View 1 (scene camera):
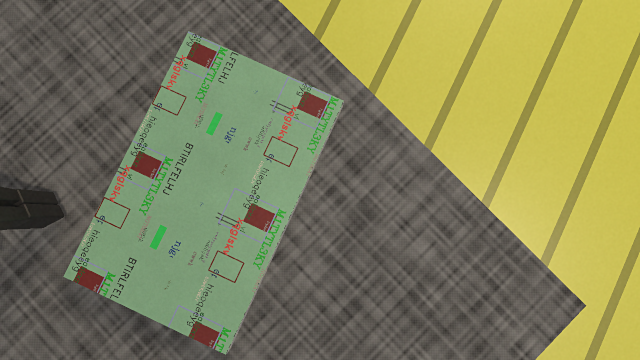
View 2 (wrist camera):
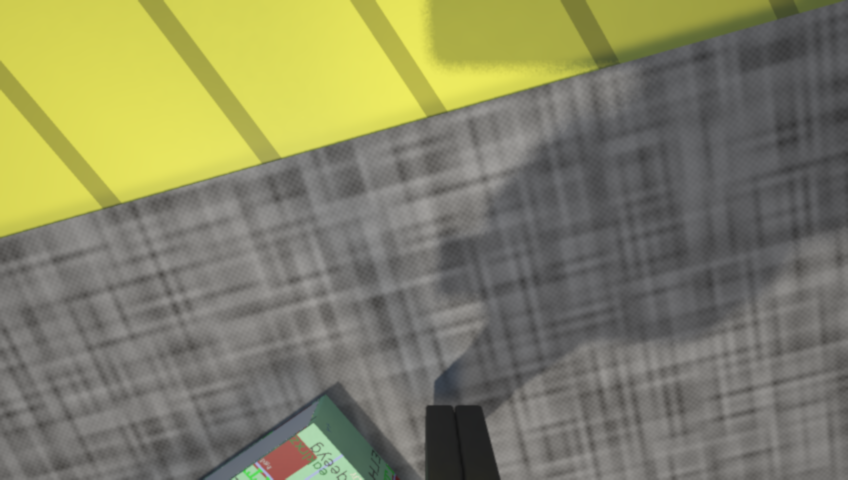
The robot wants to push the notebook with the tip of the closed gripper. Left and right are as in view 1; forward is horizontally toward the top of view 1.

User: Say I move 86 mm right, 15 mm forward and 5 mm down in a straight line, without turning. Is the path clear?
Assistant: No
